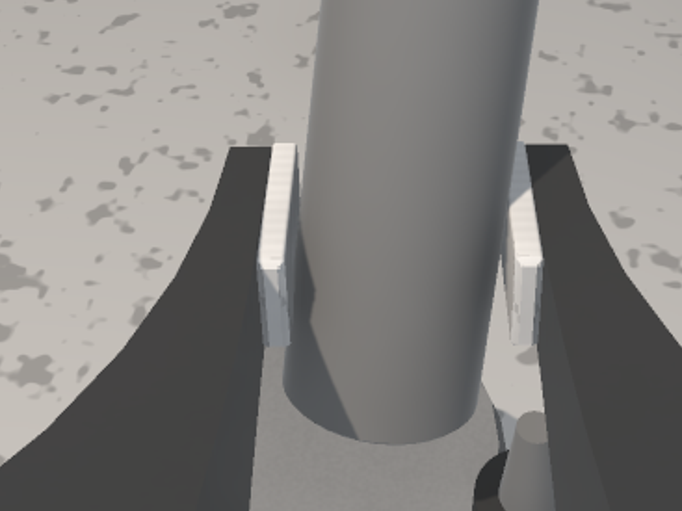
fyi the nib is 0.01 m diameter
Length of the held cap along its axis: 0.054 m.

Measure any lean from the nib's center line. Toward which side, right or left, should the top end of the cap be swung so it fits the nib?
left
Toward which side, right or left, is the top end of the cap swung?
right
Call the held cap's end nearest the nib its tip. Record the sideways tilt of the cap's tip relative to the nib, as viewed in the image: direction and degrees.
Left, 5.8°
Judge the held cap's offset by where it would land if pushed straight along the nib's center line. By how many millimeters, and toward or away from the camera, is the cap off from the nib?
0.8 mm away from the camera.
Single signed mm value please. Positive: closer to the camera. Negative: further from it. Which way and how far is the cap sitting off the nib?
-0.8
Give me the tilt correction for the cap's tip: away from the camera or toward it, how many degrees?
Away from the camera, 20.0°
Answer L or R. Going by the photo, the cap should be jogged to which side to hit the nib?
R
